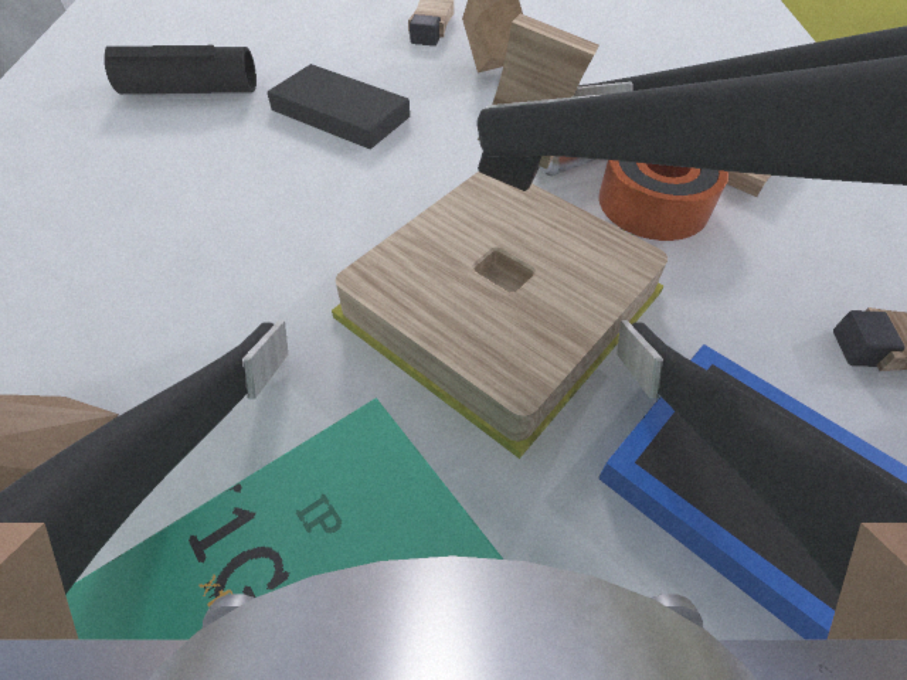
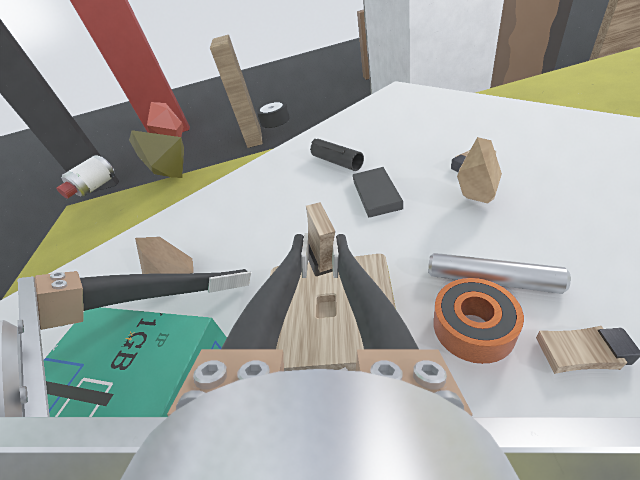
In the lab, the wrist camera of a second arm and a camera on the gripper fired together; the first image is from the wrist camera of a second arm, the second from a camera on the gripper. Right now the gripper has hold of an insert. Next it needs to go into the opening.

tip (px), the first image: [506, 173]
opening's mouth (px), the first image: [504, 269]
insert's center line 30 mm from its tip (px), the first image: [549, 54]
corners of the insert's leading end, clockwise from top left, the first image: [488, 154], [535, 174], [525, 192], [477, 171]
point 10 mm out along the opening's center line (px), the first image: [507, 244]
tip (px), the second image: [320, 264]
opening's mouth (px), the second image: [325, 305]
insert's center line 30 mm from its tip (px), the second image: [320, 224]
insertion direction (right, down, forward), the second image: [0.19, 0.71, 0.67]
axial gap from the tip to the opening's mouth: 30.0 mm
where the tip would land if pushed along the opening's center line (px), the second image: [330, 298]
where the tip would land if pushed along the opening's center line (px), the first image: [498, 257]

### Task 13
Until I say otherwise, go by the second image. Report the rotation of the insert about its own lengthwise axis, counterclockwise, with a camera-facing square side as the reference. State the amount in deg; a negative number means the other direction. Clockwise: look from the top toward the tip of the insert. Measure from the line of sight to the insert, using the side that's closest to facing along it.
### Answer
20

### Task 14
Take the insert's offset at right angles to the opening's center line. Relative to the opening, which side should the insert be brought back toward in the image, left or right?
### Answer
Left

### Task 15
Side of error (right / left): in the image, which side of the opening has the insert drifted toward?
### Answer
Right

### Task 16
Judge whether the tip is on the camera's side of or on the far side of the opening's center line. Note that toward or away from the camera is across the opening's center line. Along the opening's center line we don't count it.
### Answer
far side

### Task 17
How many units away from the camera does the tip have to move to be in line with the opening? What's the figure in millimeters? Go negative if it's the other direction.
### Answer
-3.5

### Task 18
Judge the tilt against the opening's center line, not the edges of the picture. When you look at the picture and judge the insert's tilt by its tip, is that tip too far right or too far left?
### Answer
The tip is too far left.

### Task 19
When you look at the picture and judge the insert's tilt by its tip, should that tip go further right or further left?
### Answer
The tip should go further right.

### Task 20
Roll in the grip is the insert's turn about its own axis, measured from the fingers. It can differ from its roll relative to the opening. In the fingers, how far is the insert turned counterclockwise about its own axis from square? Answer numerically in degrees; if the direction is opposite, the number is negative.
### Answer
20

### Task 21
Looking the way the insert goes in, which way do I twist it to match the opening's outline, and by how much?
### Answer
Clockwise, 20°

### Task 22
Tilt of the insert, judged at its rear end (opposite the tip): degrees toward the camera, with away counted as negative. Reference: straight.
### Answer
10°

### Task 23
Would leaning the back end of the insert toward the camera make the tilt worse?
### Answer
Yes

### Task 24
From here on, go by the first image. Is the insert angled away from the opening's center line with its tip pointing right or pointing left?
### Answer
left

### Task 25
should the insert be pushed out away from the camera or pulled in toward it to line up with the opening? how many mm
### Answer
pulled in toward the camera, 4.6 mm

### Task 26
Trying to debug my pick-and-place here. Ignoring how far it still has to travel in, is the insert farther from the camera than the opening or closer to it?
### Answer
Farther

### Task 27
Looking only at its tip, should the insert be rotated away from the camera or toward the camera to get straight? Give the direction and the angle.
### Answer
Away from the camera, 5°

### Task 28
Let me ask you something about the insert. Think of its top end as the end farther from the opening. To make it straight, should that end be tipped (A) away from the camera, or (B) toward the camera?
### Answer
B
